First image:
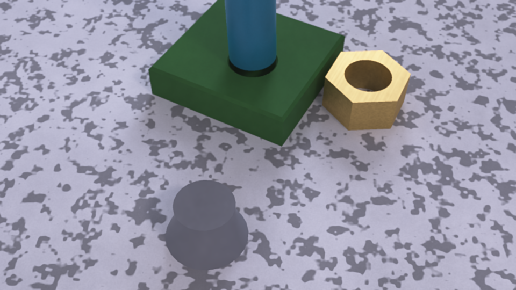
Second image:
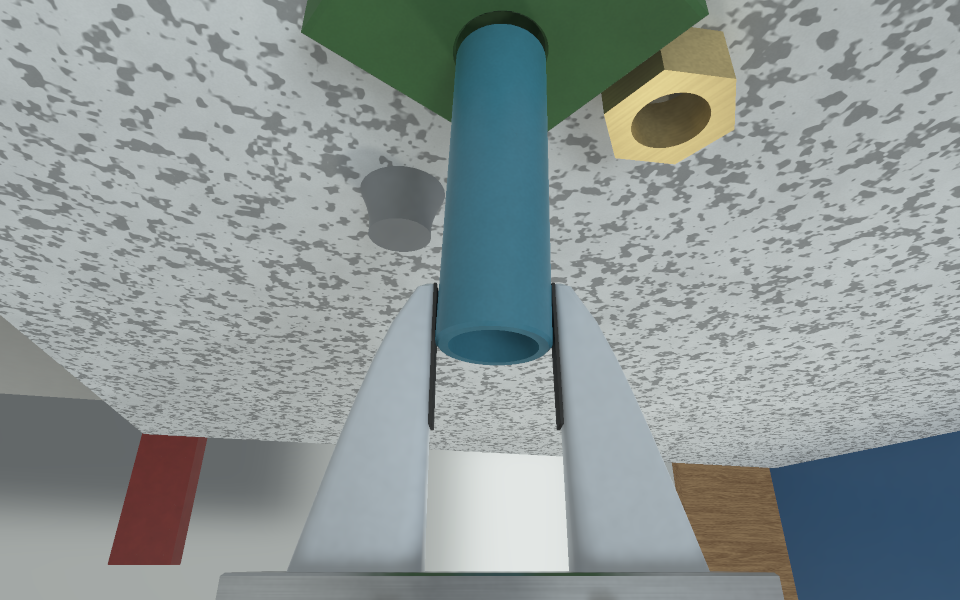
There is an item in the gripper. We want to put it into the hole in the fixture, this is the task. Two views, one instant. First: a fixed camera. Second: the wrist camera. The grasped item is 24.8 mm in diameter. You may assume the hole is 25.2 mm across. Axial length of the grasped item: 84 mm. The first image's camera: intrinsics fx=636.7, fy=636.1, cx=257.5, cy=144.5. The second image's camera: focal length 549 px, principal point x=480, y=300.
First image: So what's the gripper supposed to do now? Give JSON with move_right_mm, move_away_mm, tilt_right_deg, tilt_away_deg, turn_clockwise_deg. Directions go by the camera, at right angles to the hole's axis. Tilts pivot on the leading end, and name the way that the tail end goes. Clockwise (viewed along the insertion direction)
{"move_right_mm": 0.0, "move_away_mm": 0.0, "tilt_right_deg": 2, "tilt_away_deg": 0, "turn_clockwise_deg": 0}
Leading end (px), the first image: x=252, y=54
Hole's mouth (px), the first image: x=252, y=60
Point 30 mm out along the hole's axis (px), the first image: x=252, y=13
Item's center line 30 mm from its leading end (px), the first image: x=250, y=7
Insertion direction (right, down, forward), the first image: [-0.01, 0.66, 0.75]
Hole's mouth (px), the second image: x=500, y=53
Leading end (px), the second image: x=500, y=63
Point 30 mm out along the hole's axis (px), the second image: x=502, y=136
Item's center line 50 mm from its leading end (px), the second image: x=496, y=213
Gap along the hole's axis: 0.4 cm
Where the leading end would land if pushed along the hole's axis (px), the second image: x=500, y=53
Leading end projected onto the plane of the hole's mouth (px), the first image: x=252, y=60
